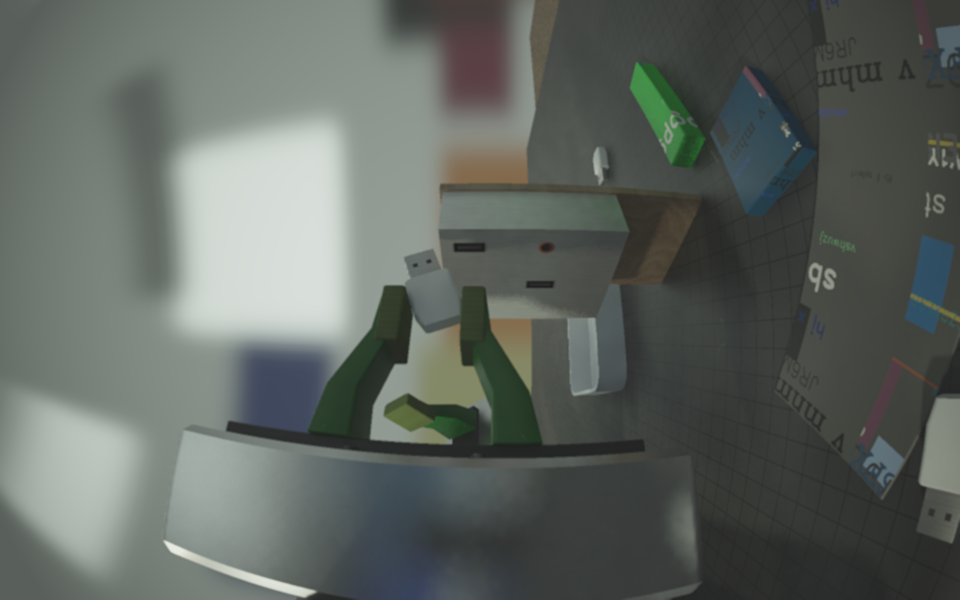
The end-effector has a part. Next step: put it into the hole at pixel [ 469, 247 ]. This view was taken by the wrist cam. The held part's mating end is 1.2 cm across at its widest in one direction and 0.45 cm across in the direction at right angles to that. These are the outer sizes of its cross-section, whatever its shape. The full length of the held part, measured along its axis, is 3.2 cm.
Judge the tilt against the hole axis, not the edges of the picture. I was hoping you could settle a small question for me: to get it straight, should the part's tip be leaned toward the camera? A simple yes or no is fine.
No
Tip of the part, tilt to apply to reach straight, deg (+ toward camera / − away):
-2.7°
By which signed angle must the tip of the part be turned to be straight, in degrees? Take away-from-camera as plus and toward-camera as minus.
+2.7°
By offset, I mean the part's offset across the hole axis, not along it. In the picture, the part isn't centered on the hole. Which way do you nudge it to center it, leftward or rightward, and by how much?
Rightward, 19.6 mm
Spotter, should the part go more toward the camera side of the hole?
No
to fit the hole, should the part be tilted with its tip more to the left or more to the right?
right
